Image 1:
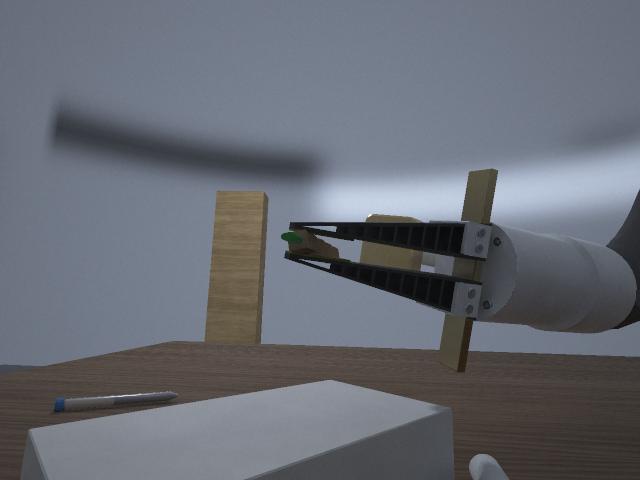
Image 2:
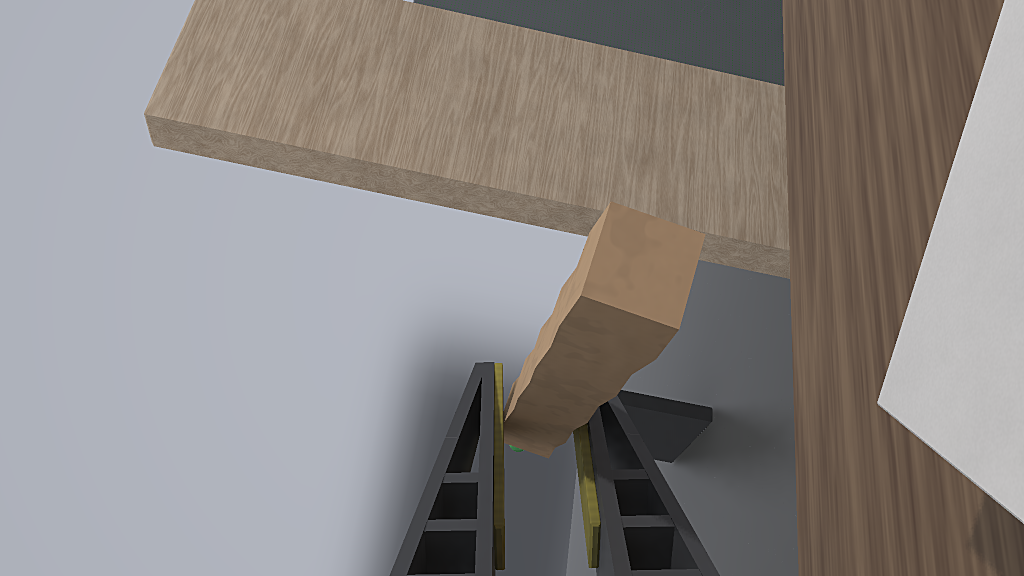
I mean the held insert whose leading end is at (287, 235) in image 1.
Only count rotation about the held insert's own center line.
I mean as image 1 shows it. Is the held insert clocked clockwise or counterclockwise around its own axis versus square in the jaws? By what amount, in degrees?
19.3 degrees counterclockwise

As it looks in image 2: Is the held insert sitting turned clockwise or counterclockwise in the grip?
clockwise

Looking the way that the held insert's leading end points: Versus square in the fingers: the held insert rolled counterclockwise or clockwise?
clockwise

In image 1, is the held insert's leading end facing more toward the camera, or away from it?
toward
